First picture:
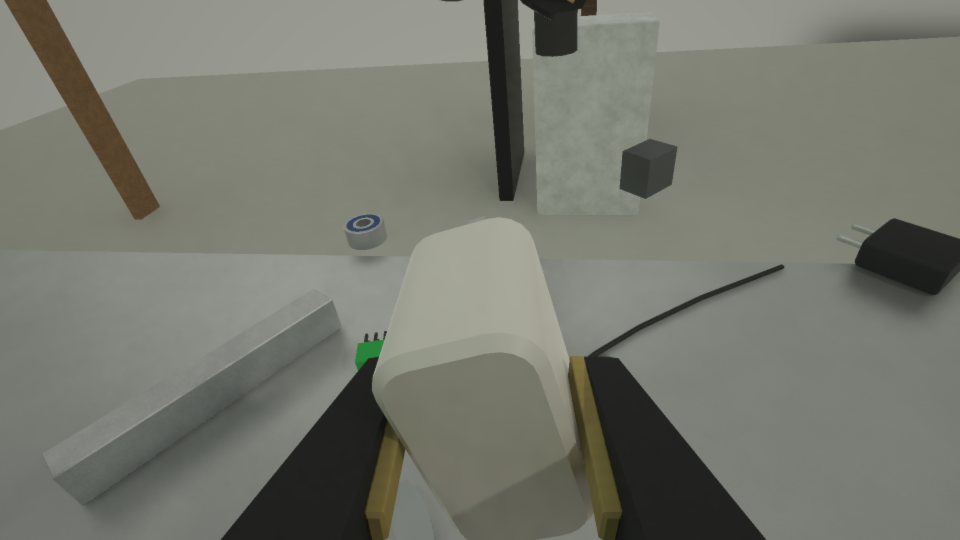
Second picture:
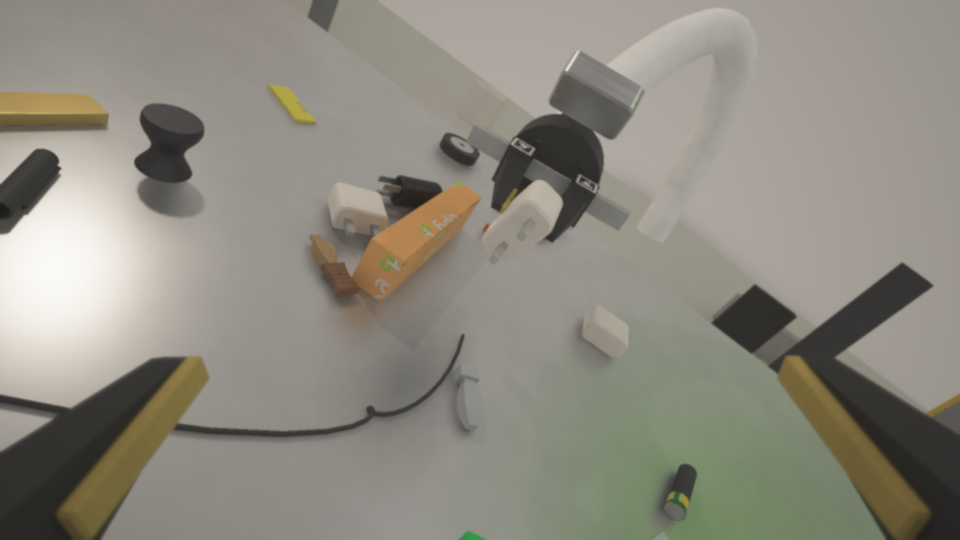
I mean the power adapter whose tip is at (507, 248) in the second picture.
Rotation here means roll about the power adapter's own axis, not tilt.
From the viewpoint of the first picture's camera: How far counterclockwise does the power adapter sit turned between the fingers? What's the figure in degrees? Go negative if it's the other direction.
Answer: 17
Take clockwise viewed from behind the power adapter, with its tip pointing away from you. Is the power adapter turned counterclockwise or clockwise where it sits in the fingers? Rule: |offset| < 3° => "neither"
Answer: counterclockwise
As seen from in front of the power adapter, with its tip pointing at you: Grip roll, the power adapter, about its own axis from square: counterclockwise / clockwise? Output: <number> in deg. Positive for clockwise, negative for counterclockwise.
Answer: 17
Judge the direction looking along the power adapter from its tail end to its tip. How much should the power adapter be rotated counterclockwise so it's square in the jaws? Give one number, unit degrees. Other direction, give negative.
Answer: -17
